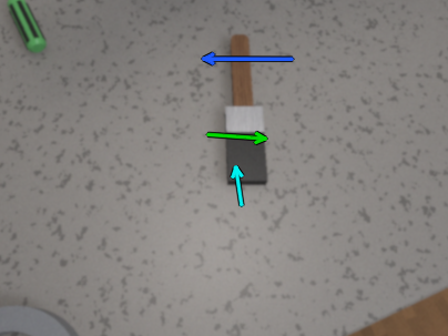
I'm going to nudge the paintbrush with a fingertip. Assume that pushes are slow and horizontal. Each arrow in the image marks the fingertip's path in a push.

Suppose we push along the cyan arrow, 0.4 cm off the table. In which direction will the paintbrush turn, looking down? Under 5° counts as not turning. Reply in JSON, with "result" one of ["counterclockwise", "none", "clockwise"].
{"result": "none"}
